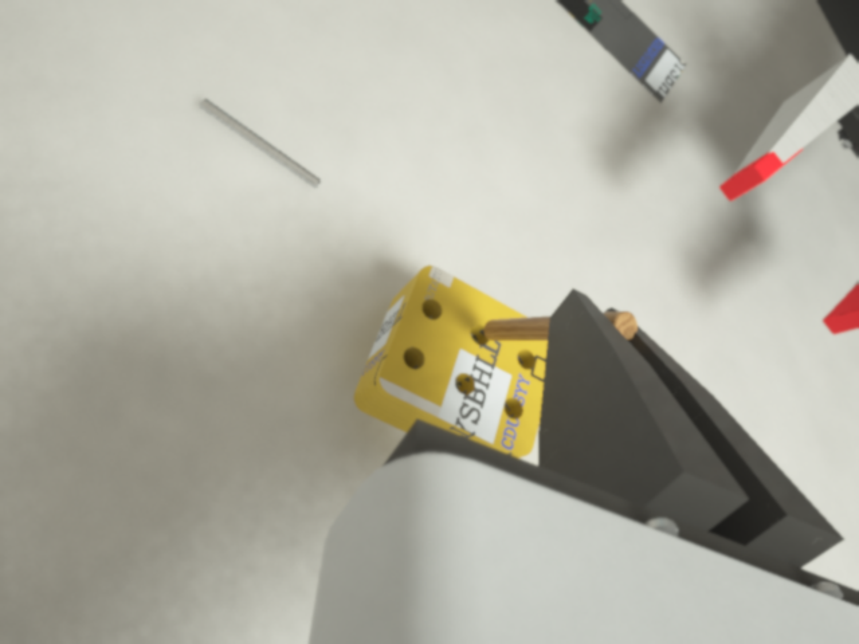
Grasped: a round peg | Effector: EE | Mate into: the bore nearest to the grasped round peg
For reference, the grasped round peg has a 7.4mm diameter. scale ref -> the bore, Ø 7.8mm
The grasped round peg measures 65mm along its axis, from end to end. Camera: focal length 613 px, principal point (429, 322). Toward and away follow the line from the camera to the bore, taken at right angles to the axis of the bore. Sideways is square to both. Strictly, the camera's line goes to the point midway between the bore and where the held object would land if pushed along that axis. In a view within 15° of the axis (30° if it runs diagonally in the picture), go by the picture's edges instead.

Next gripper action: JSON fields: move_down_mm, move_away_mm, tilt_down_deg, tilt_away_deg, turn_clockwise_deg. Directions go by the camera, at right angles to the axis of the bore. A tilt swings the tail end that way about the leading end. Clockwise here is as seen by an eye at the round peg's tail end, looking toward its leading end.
{"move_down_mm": -1.0, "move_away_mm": 1.2, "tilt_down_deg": -15, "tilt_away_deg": 11, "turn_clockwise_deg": 0}
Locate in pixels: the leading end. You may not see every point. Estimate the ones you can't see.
(492, 330)
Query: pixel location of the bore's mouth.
(480, 335)
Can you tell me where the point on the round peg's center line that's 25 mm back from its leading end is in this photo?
(534, 328)
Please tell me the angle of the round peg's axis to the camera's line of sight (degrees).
30.2
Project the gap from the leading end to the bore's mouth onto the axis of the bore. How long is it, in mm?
9 mm
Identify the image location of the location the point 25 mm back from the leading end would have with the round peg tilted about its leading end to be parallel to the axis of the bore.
(533, 303)
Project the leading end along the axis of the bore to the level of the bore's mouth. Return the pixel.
(479, 338)
